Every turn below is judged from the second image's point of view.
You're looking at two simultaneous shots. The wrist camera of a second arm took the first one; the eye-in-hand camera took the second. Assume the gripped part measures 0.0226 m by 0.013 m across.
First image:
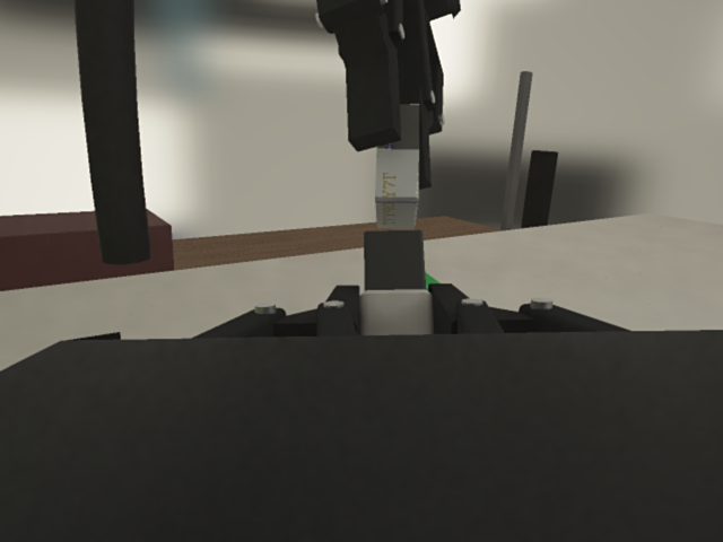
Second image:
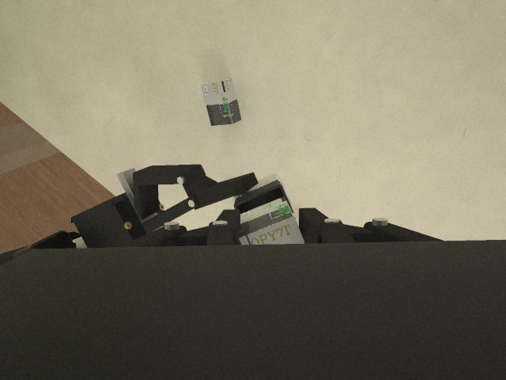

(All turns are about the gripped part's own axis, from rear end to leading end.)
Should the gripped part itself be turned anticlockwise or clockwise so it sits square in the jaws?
Clockwise

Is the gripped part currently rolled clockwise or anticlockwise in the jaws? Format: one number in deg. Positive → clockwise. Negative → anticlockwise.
-21
